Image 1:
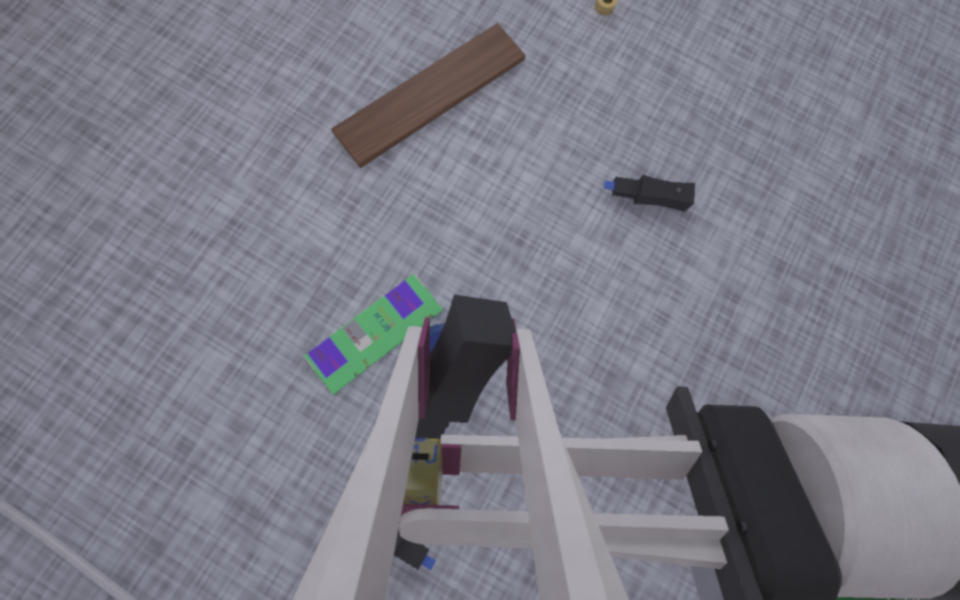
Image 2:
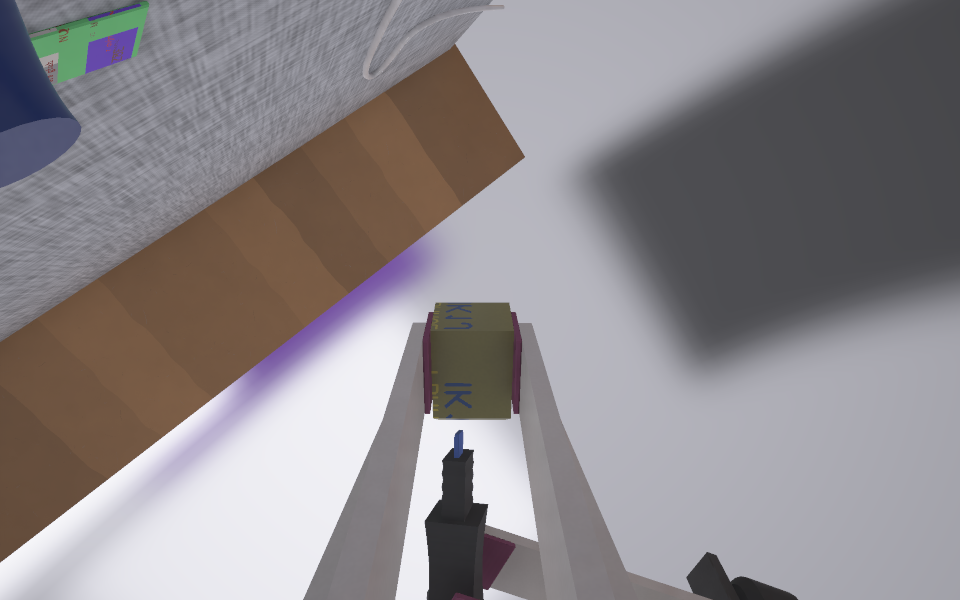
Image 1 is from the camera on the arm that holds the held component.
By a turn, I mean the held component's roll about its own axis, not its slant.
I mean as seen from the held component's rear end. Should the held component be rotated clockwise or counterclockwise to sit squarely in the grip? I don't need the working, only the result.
Clockwise

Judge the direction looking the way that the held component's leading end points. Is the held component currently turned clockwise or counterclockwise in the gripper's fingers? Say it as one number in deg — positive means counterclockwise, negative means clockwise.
12.1
